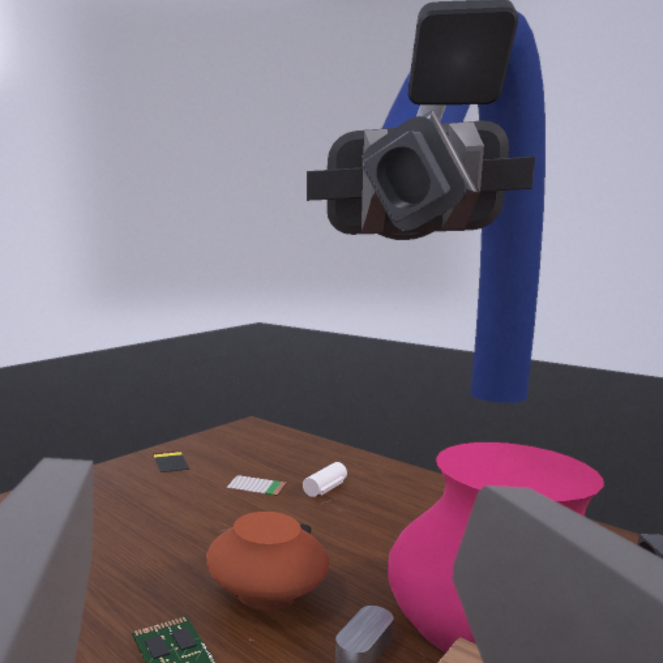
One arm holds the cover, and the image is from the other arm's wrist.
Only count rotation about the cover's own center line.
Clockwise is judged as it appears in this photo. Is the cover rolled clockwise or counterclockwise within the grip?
Counterclockwise
